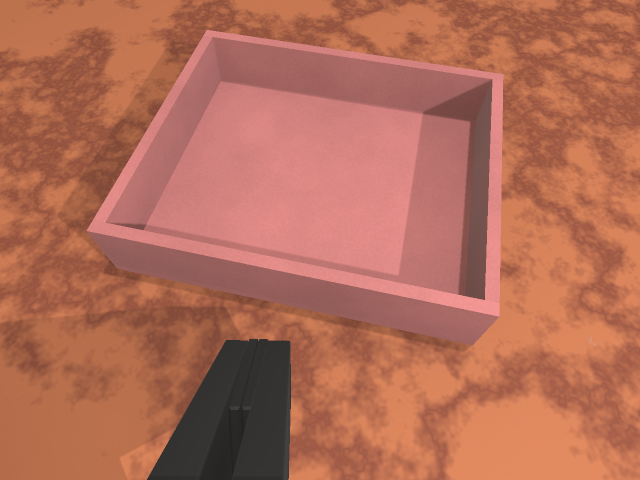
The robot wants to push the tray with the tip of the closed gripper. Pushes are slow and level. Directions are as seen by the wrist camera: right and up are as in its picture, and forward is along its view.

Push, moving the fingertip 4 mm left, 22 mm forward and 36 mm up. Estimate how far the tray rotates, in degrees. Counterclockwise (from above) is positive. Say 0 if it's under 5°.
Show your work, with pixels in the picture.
The push goes from (259, 367) to (255, 236).
In the picture, it goes mostly up.
The center of mass is at (321, 173). Projected to the push's height, it's at (321, 160).
The push's line passes left of the center of mass.
Pushing up, left of the center of mass, turns it clockwise.
Answer: -6
